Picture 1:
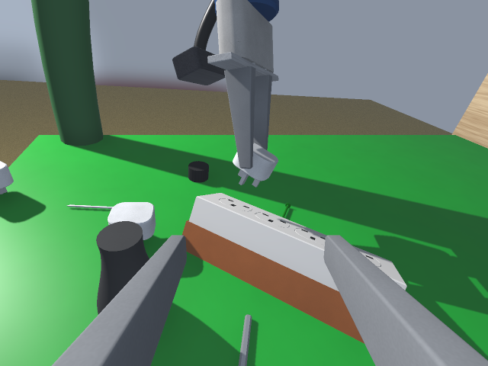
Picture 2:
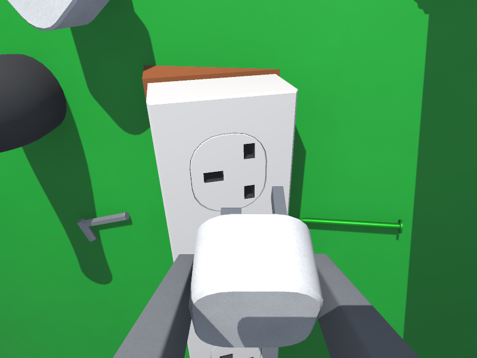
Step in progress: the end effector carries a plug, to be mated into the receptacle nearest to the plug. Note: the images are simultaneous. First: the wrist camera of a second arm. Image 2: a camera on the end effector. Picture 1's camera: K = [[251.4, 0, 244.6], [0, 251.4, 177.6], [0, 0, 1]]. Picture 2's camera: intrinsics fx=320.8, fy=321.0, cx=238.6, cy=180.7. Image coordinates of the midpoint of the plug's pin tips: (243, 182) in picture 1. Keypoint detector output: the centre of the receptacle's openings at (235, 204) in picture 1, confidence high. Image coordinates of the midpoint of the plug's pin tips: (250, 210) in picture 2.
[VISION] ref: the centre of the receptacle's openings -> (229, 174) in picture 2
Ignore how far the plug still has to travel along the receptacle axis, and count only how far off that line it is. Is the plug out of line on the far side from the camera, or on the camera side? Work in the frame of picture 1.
On the far side from the camera, 2 mm.

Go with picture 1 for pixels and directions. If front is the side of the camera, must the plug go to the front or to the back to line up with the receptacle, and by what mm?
To the front, 2 mm.

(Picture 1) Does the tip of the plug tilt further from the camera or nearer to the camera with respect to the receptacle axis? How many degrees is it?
further, 17°

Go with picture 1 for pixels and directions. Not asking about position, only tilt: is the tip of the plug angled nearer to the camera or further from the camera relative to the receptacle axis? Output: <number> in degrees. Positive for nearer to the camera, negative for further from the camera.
-17

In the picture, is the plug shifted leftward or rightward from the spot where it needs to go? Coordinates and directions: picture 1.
It's shifted rightward.

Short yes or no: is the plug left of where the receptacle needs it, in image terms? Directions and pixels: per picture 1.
No

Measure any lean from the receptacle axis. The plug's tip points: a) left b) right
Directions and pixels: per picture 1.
a

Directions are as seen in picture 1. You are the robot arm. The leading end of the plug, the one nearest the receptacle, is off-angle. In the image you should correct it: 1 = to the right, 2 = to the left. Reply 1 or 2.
1

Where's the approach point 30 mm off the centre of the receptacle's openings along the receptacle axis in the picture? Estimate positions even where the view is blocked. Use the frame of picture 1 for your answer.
(243, 181)

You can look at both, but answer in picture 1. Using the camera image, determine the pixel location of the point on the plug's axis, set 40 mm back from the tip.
(259, 154)

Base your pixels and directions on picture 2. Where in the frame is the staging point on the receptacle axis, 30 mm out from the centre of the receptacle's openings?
(244, 212)

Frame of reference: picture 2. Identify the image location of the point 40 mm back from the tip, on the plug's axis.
(254, 310)

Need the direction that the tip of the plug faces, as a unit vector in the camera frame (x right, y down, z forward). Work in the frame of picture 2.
[0.00, -0.71, 0.70]

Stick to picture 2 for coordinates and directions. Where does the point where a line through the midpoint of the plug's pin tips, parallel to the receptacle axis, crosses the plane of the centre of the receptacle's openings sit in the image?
(235, 175)

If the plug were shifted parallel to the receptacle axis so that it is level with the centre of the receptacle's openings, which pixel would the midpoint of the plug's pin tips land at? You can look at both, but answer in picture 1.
(236, 204)
